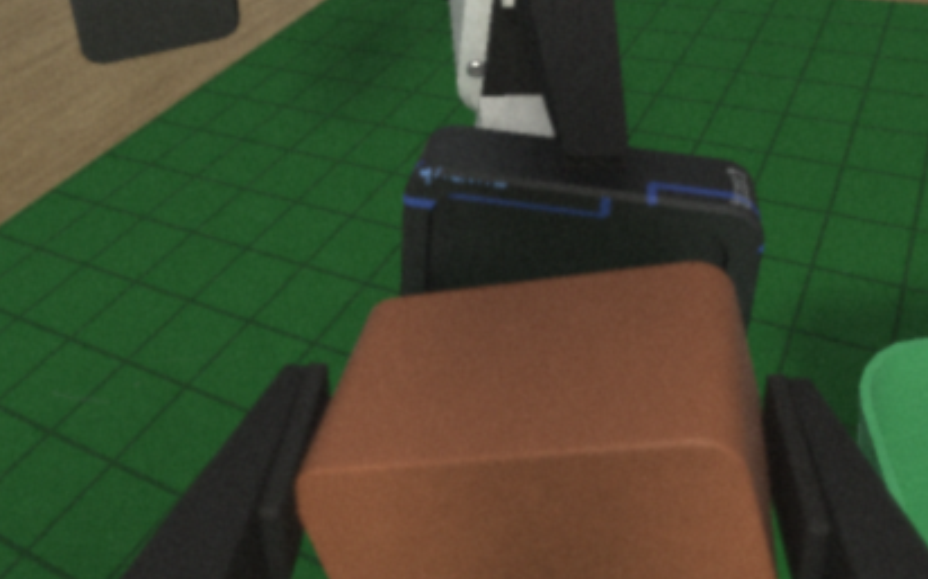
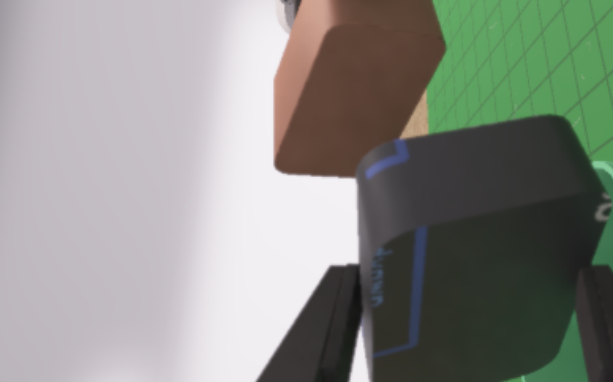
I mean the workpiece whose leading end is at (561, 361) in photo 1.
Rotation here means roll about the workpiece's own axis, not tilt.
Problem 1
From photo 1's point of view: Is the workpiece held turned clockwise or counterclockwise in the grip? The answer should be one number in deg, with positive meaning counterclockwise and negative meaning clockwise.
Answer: 16
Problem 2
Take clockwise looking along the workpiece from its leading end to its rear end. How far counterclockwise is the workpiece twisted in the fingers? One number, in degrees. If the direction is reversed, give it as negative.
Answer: -16
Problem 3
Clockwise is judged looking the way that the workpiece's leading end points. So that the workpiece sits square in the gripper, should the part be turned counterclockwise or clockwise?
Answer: clockwise
